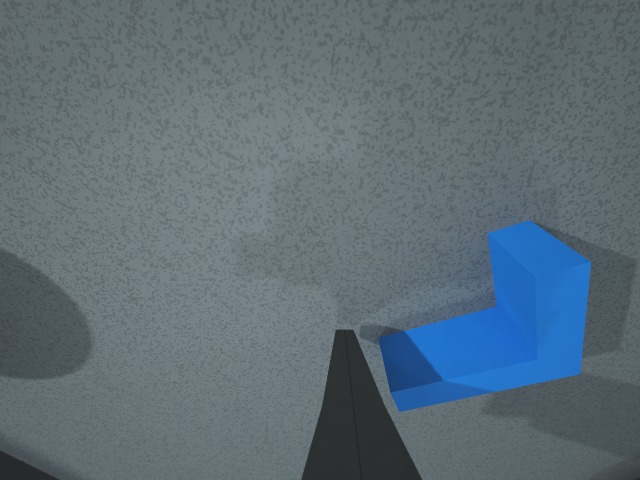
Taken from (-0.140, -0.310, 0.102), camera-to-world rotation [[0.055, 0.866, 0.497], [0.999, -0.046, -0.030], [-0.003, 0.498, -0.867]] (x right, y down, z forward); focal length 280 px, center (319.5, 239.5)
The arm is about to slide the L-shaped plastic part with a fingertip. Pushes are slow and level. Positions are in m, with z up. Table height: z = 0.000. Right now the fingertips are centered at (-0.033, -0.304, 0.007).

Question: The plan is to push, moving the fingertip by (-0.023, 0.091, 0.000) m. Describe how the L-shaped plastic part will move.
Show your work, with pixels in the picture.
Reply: The push goes from (344, 334) to (554, 289).
In the picture, it goes mostly right.
The center of mass is at (488, 332). Projected to the push's height, it's at (480, 319).
The push's line passes above the center of mass.
Pushing right, above the center of mass, turns it clockwise.
Answer: It slides, and turns clockwise by about 20° (seen from above).

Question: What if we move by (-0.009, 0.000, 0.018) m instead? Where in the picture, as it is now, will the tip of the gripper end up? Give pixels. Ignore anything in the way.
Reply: (346, 354)

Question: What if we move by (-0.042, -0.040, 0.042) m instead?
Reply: (210, 352)
